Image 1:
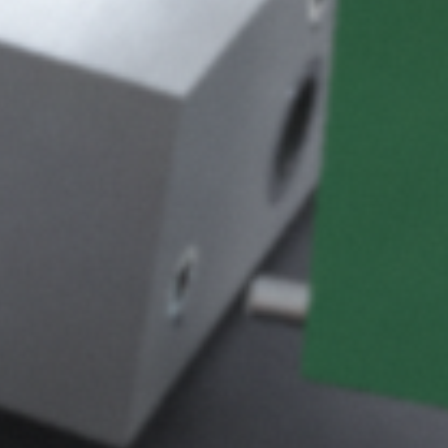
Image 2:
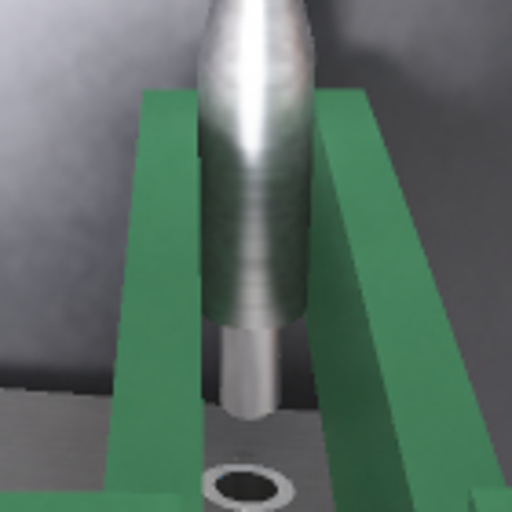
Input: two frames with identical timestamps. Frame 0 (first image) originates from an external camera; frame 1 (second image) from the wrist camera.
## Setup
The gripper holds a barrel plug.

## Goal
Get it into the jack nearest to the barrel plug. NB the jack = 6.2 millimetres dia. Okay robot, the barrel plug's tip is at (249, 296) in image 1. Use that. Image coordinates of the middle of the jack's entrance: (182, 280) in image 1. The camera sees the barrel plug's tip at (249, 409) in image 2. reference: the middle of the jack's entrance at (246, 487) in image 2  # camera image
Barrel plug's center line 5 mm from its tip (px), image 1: (288, 304)
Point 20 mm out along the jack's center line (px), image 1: (332, 330)
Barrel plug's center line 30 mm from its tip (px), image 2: (255, 103)
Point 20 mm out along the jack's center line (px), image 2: (268, 295)
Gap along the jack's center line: 8.7 mm
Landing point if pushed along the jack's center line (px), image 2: (240, 489)
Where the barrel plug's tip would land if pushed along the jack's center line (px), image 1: (184, 274)
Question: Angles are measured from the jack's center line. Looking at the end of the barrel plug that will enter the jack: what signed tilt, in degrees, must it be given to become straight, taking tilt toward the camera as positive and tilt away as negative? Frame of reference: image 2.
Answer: 5°
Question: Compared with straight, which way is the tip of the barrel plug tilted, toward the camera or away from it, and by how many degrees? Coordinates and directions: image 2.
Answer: Away from the camera, 5°
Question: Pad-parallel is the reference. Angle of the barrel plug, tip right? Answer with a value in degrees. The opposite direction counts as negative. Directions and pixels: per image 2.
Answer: 0
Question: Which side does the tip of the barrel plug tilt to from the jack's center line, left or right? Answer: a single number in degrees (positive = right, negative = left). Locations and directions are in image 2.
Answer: 4
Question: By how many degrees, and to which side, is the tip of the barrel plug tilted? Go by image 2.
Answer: 4° to the right
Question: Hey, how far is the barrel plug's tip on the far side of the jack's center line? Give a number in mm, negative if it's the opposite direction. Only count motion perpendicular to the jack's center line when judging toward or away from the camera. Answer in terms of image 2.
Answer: -0.6
